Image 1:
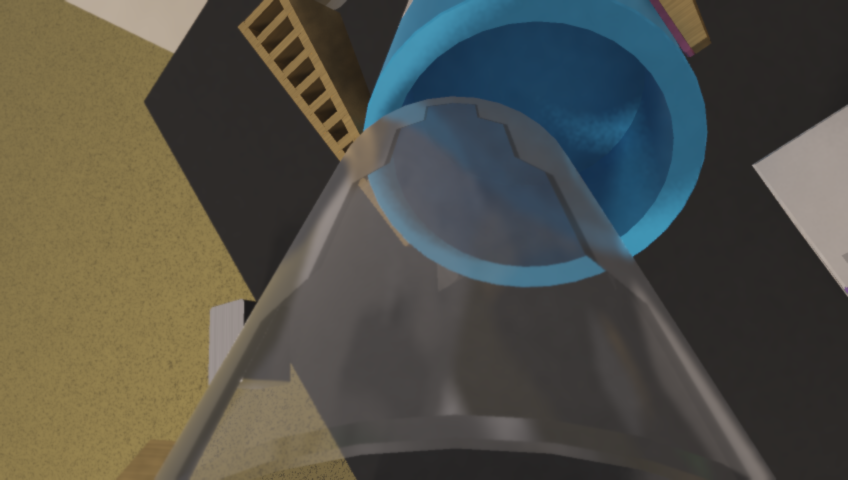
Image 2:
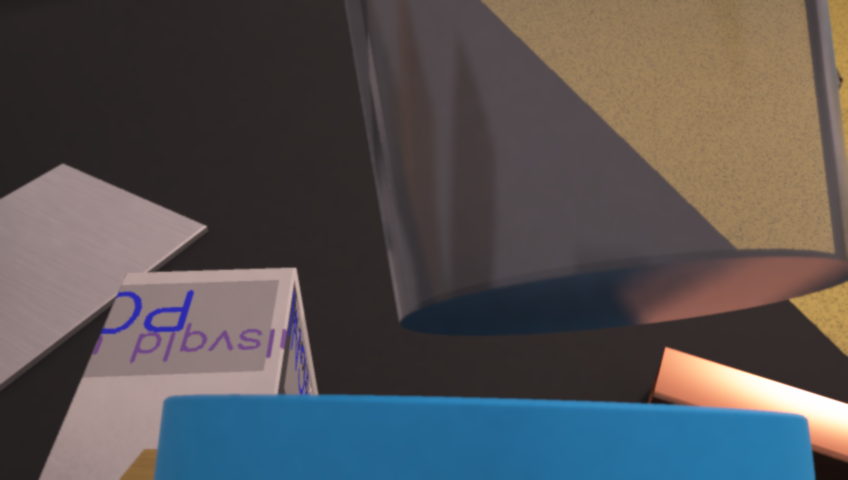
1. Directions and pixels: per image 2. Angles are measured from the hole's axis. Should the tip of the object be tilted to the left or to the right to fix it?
The tip should be tilted to the left.

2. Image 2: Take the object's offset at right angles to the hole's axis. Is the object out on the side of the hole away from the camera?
No

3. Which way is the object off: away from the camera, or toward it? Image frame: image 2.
toward

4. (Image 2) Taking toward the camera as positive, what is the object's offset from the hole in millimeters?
1.4 mm

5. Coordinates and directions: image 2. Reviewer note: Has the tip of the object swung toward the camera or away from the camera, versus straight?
The tip has swung 2° away from the camera.

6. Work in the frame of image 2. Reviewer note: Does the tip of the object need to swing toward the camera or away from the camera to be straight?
The tip needs to swing 2° toward the camera.

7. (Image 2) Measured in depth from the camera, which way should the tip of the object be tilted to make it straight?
Toward the camera

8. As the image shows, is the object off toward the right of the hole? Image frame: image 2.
Yes
